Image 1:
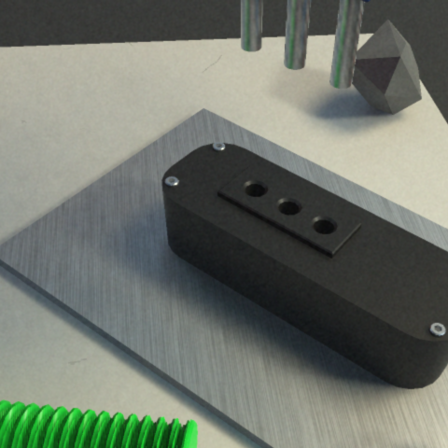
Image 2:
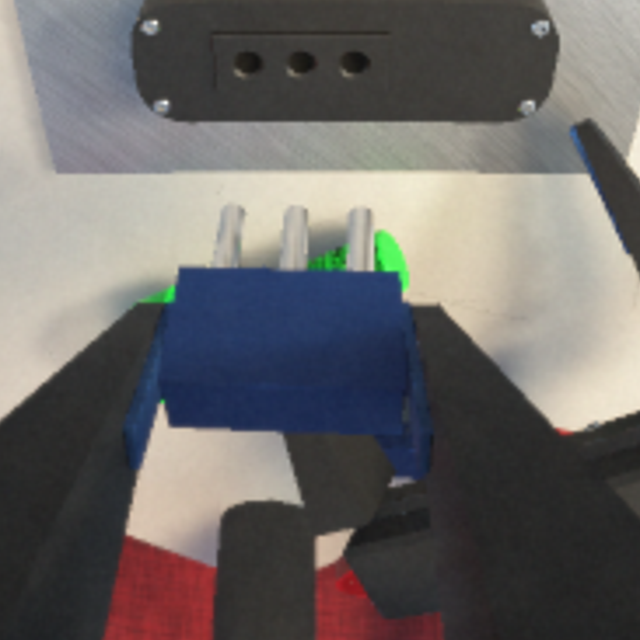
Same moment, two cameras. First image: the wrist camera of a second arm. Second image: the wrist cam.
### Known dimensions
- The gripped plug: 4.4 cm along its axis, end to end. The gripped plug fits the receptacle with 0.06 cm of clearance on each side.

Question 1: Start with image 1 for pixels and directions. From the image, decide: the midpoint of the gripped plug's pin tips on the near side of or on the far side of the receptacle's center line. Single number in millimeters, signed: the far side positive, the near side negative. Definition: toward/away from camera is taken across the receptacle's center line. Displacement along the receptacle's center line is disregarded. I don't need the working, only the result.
-4.2
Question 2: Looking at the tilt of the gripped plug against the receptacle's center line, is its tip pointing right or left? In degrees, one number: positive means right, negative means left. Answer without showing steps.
+1
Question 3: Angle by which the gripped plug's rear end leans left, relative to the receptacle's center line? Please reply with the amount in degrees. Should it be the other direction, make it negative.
+1
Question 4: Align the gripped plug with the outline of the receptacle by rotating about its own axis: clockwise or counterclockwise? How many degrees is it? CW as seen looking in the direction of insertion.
0°
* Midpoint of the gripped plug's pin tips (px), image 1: [294, 64]
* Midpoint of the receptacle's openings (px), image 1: [288, 206]
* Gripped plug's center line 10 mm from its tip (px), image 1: [298, 17]
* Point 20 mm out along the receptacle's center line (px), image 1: [295, 146]
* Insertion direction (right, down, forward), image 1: [-0.06, 0.59, 0.80]
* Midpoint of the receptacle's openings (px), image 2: [300, 64]
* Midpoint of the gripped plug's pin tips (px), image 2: [296, 214]
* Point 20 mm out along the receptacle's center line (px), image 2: [298, 117]
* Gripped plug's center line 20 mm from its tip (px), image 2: [290, 293]
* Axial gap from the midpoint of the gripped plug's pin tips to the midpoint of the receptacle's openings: 44.2 mm
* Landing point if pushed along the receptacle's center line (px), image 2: [301, 82]
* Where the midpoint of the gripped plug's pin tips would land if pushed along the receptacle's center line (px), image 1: [279, 215]
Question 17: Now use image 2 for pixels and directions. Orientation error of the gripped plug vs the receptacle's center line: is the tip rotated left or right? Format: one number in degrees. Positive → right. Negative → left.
+2
